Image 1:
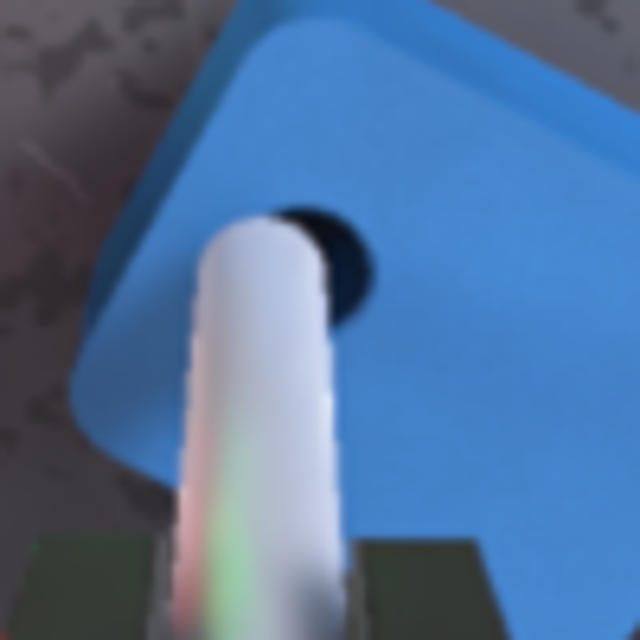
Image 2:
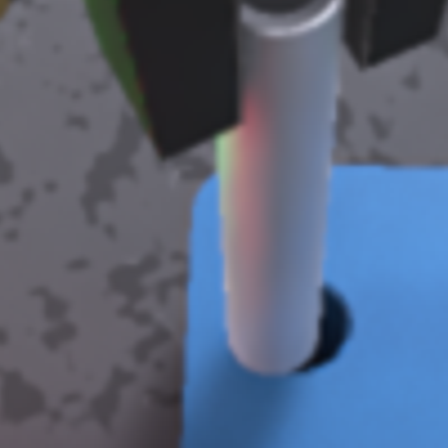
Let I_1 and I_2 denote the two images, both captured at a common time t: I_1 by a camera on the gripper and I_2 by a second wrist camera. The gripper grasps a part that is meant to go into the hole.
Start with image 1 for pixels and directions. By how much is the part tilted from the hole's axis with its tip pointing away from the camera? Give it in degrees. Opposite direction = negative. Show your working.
Tip at (261,277)
50 mm back along its center line: (258,499)
If it were straight, that would be at (258,499)
The difference has a component of 0.0 px further from the camera
At about 12.11 px/mm, that's 0.0 / 12.11 = 0.0 mm
Its rear end leans asin(0.0 / 50) = 0° that way
Final answer: 0
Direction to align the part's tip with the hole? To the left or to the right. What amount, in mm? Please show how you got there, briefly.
Tip at (261,277), hole at (303,275)
Gap along the axis ≈ 1.5 mm
Pushed straight in, it lands at (261,272)
Its miss has a component of 42.3 px to the left
Scale that way ≈ 10.46 px/mm
Offset = 42.3 / 10.46 = 4.0 mm
Final answer: right, 4.0 mm
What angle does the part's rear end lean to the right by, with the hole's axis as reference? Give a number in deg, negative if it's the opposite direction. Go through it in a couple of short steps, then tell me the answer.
Tip at (261,277)
50 mm back along its center line: (258,499)
If it were straight, that would be at (258,499)
The difference has a component of 0.0 px to the left
At about 13.28 px/mm, that's 0.0 / 13.28 = 0.0 mm
Its rear end leans asin(0.0 / 50) = 0° that way
Final answer: 0
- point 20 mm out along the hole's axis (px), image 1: (306,350)
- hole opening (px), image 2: (300,324)
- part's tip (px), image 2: (272,331)
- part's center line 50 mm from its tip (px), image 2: (274,167)
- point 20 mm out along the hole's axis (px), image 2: (303,266)
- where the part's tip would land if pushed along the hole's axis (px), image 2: (272,335)
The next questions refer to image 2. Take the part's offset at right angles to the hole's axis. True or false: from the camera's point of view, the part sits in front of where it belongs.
True
